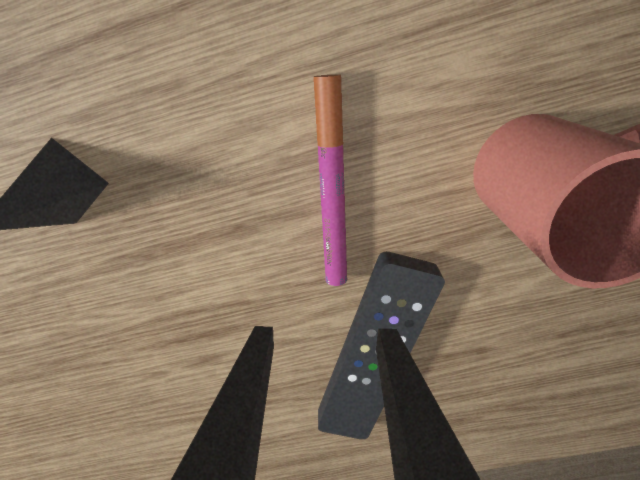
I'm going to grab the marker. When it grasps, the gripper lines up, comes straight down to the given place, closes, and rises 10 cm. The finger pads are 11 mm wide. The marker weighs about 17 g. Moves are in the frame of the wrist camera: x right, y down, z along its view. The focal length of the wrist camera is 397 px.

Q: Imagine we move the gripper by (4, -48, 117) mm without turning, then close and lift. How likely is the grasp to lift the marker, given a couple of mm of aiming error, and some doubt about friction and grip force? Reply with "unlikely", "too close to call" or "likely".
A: unlikely

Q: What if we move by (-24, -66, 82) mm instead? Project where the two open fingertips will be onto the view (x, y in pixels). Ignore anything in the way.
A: (249, 189) and (315, 190)

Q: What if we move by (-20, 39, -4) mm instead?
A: (217, 446) and (323, 448)

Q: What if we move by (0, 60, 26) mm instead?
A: (280, 457) and (368, 459)

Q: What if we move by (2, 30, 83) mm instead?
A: (292, 352) and (359, 354)
